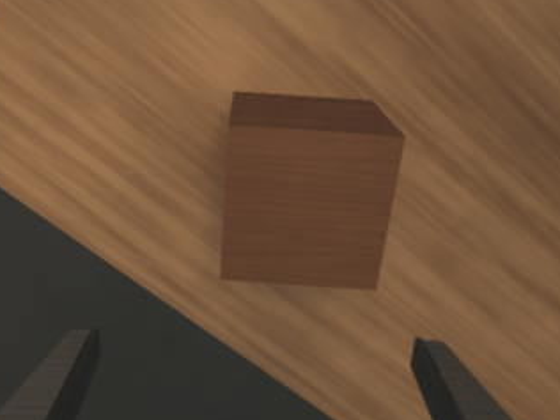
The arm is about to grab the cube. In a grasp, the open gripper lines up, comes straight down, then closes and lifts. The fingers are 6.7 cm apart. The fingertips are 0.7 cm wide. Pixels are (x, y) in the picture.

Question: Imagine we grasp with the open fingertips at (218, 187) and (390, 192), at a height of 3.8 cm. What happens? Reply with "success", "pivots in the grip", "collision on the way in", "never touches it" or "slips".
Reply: success
